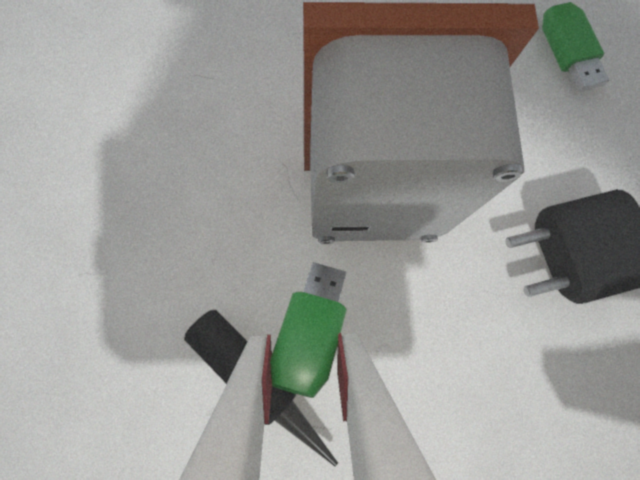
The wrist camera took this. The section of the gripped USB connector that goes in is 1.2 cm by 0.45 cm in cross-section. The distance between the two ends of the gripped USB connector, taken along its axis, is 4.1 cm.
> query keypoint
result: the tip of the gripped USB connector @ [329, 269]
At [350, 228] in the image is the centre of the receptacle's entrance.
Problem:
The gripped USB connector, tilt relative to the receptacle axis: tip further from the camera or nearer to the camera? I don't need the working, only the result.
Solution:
further

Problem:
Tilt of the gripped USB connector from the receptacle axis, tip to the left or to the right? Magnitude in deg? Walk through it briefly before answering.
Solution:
Tip at [329, 269]
30 mm back along its center line: [303, 355]
If it were straight, that would be at [332, 361]
The difference has a component of 26.7 px to the left
At about 3.19 px/mm, that's 26.7 / 3.19 = 8.4 mm
Its tail end leans asin(8.4 / 30) = 16° that way, so its tip points to the right
Answer: right, 16°

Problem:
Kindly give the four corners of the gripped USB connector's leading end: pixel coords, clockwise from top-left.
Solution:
[312, 261], [347, 271], [345, 276], [311, 267]

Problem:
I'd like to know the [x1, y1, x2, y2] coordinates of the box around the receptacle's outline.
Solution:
[331, 226, 369, 231]

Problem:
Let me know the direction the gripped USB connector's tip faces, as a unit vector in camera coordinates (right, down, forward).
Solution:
[0.27, -0.84, 0.46]

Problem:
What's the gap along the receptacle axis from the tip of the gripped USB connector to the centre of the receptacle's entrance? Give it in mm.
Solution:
13.6 mm

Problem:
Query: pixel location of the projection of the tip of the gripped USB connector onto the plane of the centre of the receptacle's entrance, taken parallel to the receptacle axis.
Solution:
[328, 230]

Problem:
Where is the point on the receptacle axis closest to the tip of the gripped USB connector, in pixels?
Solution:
[351, 268]
